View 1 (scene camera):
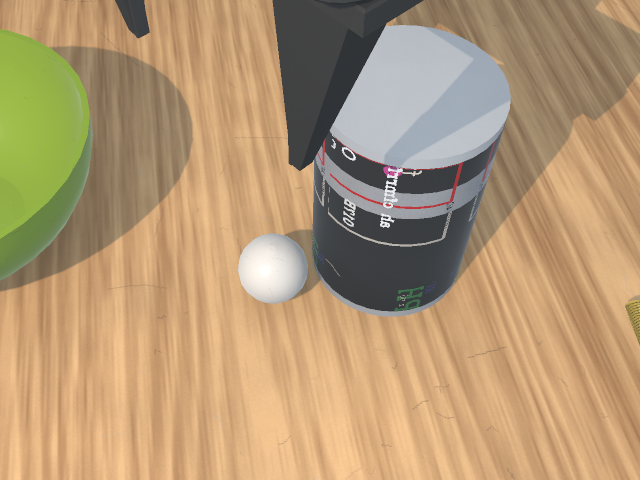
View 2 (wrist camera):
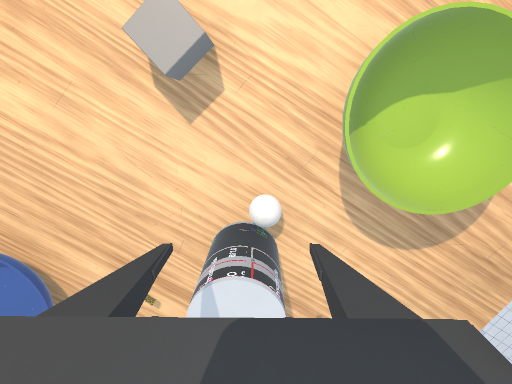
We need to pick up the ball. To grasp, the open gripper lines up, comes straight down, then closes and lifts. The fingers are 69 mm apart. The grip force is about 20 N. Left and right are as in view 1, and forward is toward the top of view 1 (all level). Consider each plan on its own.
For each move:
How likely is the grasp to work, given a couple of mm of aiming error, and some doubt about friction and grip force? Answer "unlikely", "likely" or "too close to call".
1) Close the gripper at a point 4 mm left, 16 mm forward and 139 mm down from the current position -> unlikely
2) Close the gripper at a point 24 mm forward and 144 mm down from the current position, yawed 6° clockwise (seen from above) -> unlikely
